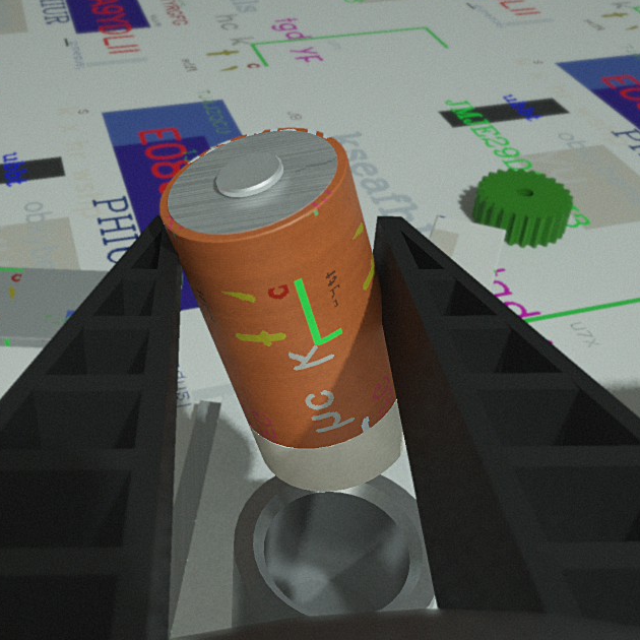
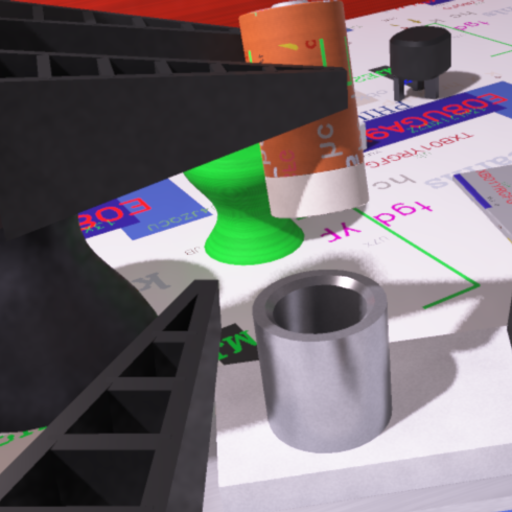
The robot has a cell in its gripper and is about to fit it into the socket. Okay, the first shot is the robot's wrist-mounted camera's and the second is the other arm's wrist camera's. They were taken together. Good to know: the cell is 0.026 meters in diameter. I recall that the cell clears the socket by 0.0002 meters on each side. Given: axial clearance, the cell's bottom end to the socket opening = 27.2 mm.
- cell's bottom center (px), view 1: (335, 427)
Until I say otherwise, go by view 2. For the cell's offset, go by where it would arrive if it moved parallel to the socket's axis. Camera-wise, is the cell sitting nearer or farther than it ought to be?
farther
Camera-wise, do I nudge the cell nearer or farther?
nearer
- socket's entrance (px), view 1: (337, 544)
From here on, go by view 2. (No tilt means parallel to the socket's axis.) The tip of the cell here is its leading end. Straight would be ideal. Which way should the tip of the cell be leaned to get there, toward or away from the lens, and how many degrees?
Away from the lens, 17°
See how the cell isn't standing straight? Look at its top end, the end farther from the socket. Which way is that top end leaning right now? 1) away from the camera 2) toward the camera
1
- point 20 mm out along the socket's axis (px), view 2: (313, 239)
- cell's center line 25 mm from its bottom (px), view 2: (306, 111)
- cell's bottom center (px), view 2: (320, 208)
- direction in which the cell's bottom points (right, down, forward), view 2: [0.14, 0.95, 0.26]
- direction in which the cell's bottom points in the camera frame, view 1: [0.28, 0.77, 0.57]
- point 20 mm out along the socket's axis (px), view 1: (347, 472)
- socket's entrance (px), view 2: (319, 303)
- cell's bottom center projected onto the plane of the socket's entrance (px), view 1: (322, 528)
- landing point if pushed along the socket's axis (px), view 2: (328, 296)
